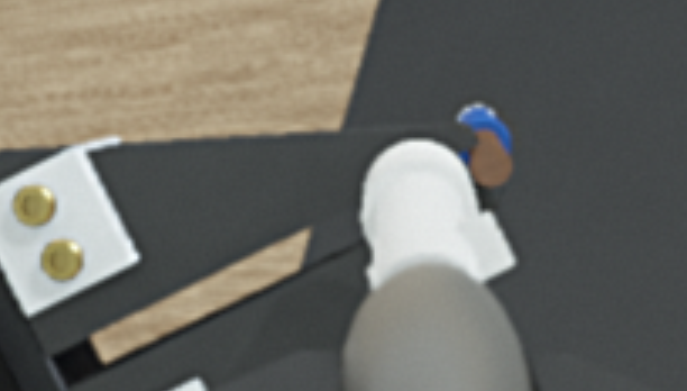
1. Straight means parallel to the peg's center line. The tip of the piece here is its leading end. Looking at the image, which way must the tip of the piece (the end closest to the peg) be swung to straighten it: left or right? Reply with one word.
right
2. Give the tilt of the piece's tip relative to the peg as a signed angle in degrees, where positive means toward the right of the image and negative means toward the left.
-2°
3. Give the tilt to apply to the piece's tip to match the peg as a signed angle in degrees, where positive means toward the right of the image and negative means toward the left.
+2°
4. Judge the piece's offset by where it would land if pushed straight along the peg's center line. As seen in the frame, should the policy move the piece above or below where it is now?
Above
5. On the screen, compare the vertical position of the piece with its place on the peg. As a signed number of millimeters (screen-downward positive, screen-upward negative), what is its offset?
+3.4 mm
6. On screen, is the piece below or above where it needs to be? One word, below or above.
below
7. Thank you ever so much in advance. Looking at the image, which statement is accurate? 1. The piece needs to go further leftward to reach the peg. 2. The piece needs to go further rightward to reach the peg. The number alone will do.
2
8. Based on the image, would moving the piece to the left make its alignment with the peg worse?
Yes
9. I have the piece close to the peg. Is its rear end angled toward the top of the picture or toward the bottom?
Bottom
